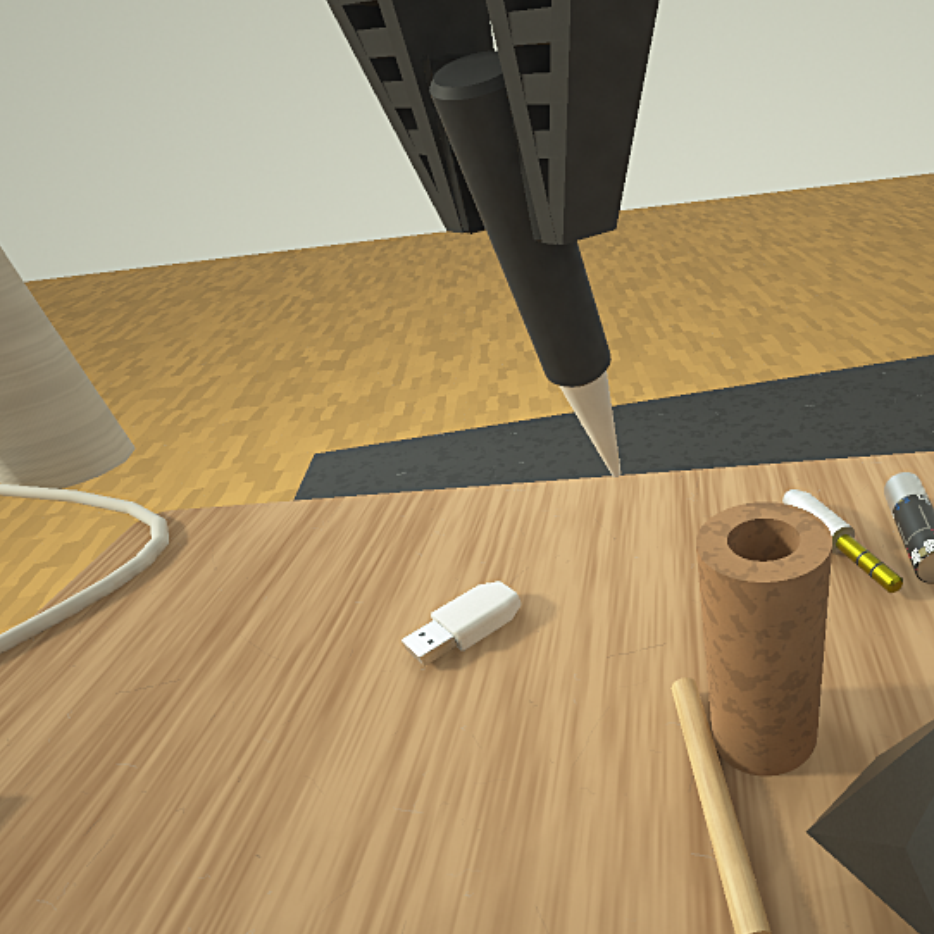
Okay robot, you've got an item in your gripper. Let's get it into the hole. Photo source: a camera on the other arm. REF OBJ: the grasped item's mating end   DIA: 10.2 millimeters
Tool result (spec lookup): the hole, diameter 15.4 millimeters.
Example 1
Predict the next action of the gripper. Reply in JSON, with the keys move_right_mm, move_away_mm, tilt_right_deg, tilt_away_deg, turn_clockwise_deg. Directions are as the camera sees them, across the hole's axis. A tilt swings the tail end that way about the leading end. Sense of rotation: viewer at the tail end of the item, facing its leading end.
{"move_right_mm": 30.6, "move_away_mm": -21.1, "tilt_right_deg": 5, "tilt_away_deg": 16, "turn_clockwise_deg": 0}
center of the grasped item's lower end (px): (616, 474)
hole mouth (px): (763, 539)
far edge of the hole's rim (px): (758, 518)
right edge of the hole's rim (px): (799, 535)
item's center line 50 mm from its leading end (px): (542, 263)
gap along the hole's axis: 6.5 mm
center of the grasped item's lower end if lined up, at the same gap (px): (763, 512)
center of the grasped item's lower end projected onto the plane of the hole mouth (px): (620, 498)
